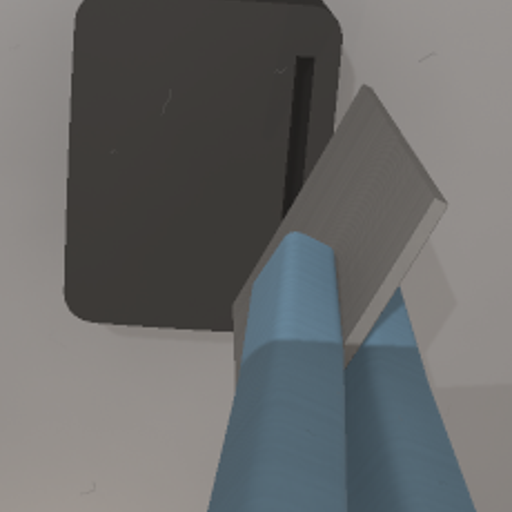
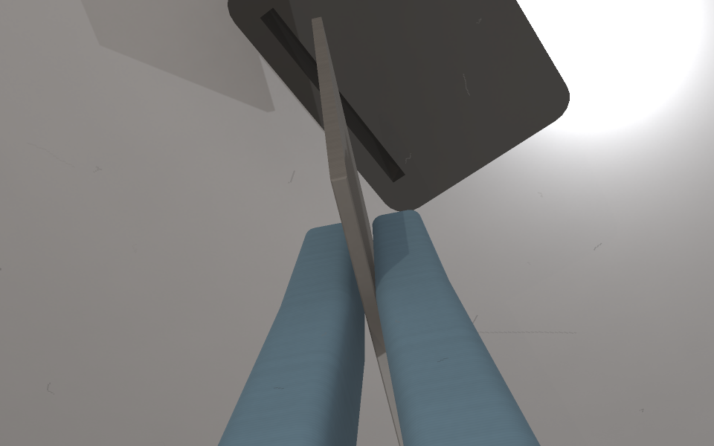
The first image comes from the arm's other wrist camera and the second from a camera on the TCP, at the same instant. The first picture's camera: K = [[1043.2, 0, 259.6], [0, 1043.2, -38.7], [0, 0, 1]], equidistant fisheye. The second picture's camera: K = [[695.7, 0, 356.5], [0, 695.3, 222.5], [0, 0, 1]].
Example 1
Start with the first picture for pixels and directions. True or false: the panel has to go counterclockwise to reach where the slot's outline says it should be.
True.
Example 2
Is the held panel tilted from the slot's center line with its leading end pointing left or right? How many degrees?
Right, 1 degree
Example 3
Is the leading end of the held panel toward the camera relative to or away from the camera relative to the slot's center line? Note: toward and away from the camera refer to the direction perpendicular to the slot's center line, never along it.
Toward
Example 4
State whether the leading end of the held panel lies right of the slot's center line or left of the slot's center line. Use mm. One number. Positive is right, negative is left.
0
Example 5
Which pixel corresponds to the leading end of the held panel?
(301, 199)
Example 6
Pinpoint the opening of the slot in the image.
(294, 181)
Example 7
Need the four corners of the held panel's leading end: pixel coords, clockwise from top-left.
(362, 83), (371, 88), (242, 307), (233, 303)
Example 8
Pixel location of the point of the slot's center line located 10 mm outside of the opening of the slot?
(298, 197)
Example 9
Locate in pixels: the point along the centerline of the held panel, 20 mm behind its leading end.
(309, 235)
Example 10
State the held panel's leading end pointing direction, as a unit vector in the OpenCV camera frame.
[-0.04, -0.09, 0.99]
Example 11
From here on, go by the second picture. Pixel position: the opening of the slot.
(337, 101)
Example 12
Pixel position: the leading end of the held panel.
(342, 129)
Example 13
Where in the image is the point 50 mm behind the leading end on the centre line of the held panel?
(364, 255)
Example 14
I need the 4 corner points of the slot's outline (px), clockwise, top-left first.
(259, 17), (273, 7), (405, 174), (393, 182)
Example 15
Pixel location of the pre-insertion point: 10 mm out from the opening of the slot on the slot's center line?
(339, 118)
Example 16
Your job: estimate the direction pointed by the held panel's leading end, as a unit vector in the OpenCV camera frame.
[-0.09, -0.53, 0.84]
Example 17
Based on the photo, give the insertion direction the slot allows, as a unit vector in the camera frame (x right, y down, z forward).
[-0.06, -0.53, 0.85]
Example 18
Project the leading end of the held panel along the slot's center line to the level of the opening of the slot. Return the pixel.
(340, 105)
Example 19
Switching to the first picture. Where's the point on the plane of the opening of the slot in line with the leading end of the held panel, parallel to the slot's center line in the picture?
(294, 176)
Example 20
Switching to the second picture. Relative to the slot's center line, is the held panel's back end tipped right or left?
Right
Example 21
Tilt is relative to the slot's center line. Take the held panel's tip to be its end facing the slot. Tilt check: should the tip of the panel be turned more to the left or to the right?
right
